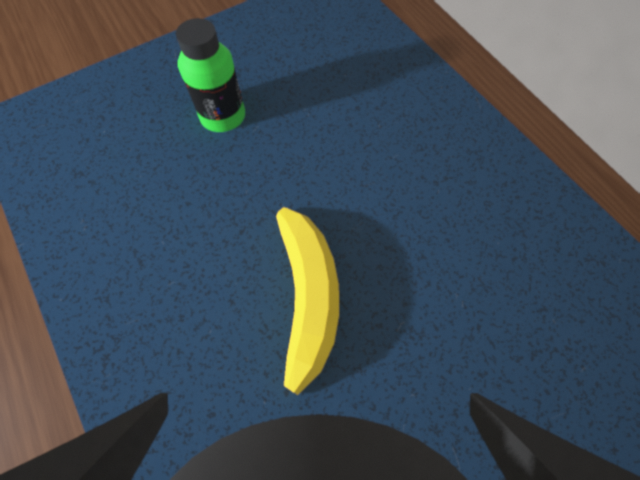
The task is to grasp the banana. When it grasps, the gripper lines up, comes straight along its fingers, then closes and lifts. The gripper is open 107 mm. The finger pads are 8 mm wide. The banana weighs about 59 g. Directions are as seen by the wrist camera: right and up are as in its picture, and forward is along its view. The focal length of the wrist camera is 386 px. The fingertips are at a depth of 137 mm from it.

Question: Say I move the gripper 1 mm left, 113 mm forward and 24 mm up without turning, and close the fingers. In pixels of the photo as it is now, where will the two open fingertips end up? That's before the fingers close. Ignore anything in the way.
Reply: (234, 291) and (399, 292)

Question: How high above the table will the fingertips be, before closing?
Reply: 33 mm

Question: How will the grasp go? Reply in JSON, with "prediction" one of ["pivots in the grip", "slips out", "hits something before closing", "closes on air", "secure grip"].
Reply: {"prediction": "closes on air"}
